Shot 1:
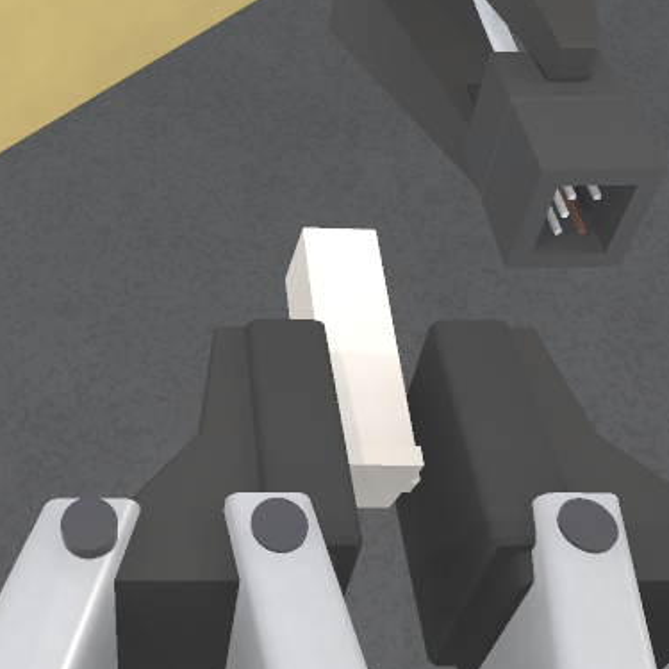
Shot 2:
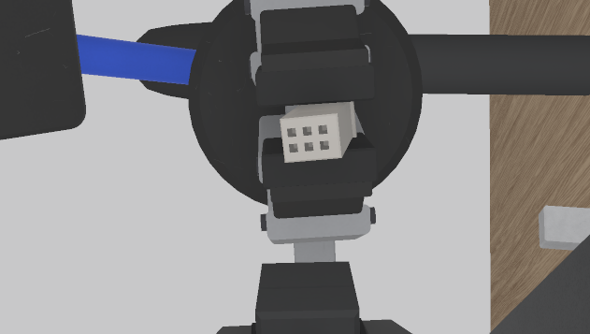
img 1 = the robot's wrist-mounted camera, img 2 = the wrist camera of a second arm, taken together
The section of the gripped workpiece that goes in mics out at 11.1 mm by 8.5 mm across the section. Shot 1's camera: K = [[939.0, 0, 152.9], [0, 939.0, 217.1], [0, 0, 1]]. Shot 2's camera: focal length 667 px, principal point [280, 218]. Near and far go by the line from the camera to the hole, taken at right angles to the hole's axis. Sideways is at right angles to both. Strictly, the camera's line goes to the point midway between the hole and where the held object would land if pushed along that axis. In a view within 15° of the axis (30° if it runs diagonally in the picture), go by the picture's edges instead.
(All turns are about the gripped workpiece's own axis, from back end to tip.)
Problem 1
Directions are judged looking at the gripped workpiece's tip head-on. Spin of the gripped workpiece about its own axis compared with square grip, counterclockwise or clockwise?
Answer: Counterclockwise
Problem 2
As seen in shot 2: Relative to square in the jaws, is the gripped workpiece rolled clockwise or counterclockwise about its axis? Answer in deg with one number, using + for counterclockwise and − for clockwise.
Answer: 3
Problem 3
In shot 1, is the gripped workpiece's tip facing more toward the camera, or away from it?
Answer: Away
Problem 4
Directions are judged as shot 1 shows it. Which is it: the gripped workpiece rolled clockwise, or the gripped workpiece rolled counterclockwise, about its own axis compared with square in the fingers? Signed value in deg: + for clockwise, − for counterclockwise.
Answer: 3
